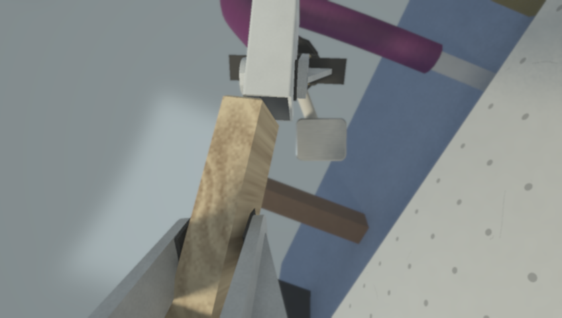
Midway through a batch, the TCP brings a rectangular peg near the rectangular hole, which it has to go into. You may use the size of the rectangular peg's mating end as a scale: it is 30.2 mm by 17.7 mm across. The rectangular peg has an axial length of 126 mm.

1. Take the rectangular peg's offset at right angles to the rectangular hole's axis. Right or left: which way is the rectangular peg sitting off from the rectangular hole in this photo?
left

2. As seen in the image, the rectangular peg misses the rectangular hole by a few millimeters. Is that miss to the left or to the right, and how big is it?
To the left, 7.6 mm

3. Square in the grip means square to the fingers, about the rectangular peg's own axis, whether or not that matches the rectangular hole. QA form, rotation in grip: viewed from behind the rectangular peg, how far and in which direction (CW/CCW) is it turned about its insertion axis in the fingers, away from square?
9° CCW

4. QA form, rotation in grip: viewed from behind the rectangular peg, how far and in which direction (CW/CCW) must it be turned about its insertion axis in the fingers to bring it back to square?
9° CW

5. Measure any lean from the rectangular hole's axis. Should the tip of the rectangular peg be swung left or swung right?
It should be swung left.

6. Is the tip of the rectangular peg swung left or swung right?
It's swung right.

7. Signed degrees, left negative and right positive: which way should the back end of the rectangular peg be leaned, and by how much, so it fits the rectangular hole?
+8°

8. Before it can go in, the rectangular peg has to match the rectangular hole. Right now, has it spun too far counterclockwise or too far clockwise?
counterclockwise

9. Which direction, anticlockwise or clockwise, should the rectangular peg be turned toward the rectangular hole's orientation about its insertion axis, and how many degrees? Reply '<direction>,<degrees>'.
clockwise,9

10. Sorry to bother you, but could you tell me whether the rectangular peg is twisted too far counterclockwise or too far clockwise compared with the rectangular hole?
Counterclockwise
